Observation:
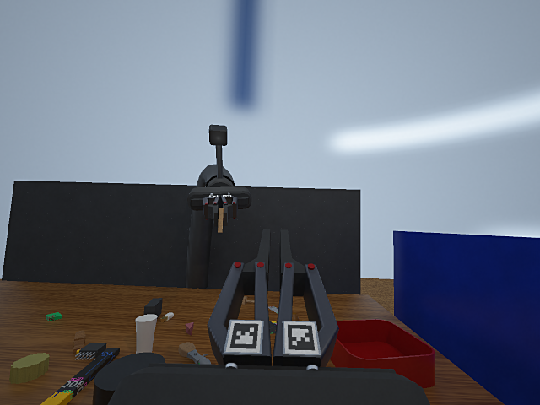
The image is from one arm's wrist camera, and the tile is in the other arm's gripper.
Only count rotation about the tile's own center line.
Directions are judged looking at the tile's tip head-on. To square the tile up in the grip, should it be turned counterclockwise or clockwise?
Counterclockwise
